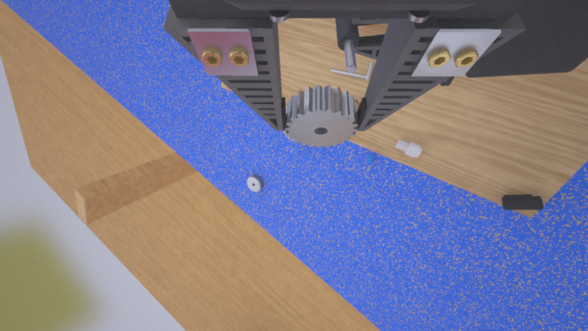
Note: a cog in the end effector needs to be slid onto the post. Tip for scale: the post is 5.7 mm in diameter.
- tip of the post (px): (351, 69)
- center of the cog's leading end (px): (320, 109)
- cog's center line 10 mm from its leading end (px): (320, 125)
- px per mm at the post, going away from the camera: 1.3
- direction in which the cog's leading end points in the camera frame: [0.04, -0.92, 0.40]
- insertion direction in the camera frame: [0.01, -0.92, 0.40]
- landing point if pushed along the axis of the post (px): (319, 71)
